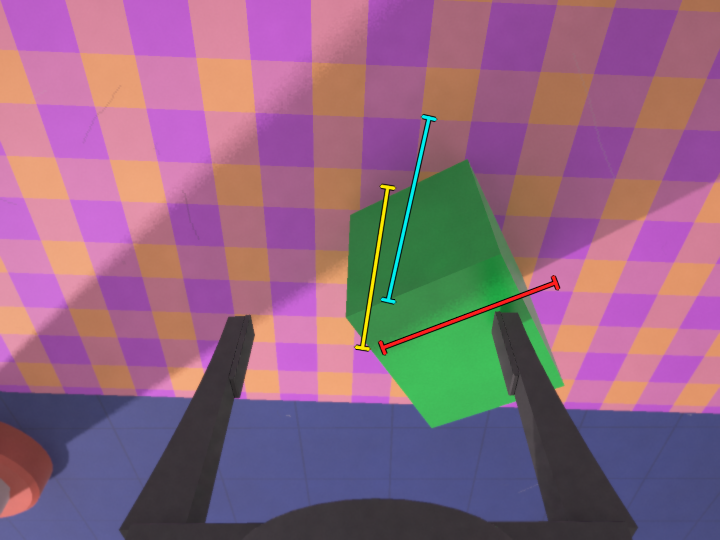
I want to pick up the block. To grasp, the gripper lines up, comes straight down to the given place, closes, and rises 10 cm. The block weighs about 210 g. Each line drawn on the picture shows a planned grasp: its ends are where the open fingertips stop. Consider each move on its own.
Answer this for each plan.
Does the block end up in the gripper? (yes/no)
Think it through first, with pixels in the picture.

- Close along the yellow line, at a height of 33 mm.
Open fingertips: [362, 348] and [387, 187]
Way in: clear.
The fingers overlap it by 31 mm from their tips.
They meet a corner or a slope.
That's too steep for friction to hold.
Answer: no

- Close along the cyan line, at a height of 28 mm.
Open fingertips: [388, 300] and [429, 117]
Way in: a finger hits the block at [403, 370].
Answer: no
